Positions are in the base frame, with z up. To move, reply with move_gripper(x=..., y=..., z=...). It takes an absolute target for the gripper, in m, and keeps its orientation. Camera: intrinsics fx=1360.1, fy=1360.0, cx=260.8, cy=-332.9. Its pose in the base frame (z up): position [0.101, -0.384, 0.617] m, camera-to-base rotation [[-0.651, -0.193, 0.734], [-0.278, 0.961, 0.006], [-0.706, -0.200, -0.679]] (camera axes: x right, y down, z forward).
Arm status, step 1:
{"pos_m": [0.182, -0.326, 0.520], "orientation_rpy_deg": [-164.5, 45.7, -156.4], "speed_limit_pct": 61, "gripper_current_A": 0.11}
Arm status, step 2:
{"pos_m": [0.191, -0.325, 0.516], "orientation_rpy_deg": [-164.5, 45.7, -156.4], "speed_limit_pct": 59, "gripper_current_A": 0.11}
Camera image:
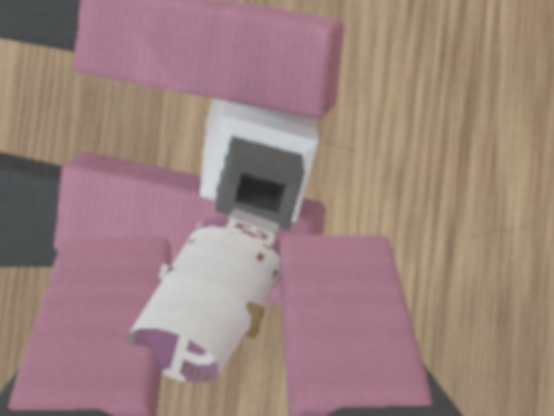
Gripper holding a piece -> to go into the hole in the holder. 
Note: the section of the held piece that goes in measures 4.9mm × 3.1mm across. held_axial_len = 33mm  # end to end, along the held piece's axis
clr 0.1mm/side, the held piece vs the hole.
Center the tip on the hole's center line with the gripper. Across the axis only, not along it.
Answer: move_gripper(x=0.191, y=-0.326, z=0.515)
